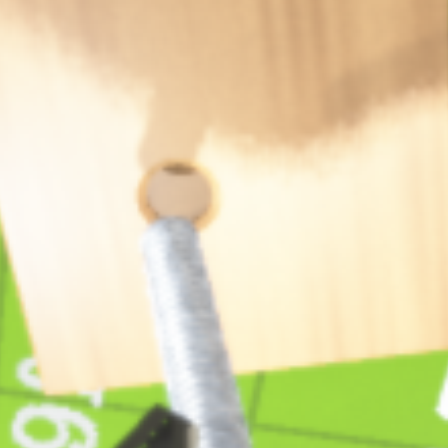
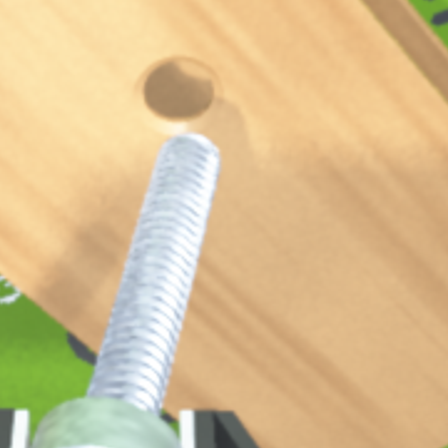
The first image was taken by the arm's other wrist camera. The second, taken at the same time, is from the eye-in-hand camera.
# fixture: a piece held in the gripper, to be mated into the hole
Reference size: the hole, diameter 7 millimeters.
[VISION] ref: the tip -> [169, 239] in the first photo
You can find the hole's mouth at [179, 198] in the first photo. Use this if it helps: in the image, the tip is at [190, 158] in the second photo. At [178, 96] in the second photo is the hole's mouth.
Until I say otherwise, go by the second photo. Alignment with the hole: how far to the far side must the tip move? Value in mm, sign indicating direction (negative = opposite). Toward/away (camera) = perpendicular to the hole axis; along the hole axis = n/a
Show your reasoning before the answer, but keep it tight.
The second photo: tip at [190, 158], hole at [178, 96]
The first photo: tip at [169, 239], hole at [179, 198]
Let g be the gap along the axis, d the offset away from the second photo's camera, and s the offset to the right in the second photo
s ≈ 1.0 mm
In the second photo it looks 5.6 mm out along the axis: 0.53 g + 0.85 d - 0.01 s = 5.6
In the first photo it looks 4.0 mm out along the axis: 0.44 g - 0.79 d - 0.42 s = 4.0
Solving: g = 10.3 mm, d = 0.2 mm
Final answer: -0.2
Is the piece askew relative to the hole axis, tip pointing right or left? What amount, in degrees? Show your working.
Tip at [190, 158]
30 mm back along its center line: [132, 371]
If it were straight, that would be at [197, 377]
The difference has a component of 65.2 px left
At about 12.74 px/mm, that's 65.2 / 12.74 = 5.1 mm
Its back end leans asin(5.1 / 30) = 10° that way, so its tip points right
Final answer: Right, 10 degrees
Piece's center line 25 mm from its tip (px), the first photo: [205, 400]
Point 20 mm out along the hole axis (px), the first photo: [175, 294]
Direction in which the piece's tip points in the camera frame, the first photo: [-0.18, -0.68, 0.71]
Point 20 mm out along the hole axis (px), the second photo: [181, 219]
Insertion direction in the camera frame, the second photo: [0.00, -0.71, 0.70]
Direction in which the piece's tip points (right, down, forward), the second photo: [0.17, -0.70, 0.70]
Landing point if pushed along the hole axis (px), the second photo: [188, 97]
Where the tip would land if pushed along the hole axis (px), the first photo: [172, 192]
